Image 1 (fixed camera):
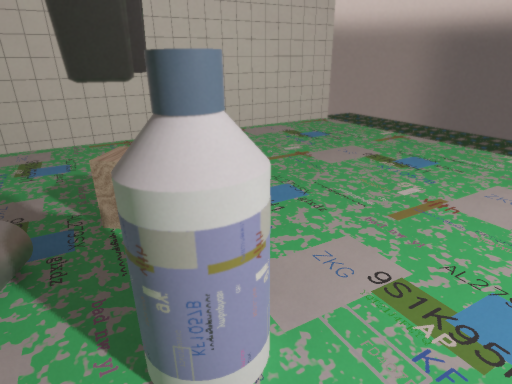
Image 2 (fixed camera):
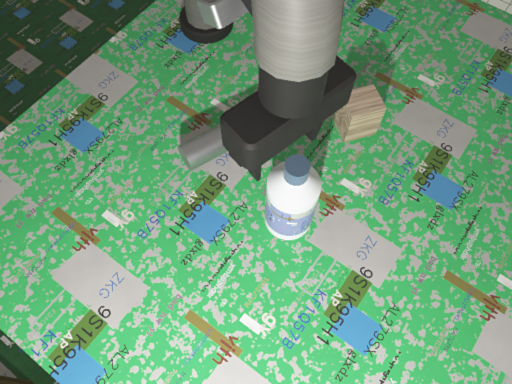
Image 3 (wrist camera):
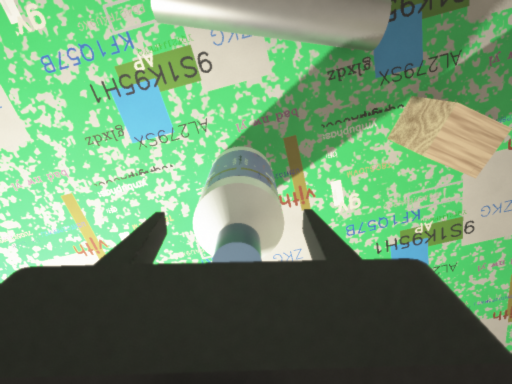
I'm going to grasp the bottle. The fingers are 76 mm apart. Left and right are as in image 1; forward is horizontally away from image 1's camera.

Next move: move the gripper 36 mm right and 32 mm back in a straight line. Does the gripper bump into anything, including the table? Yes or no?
Yes
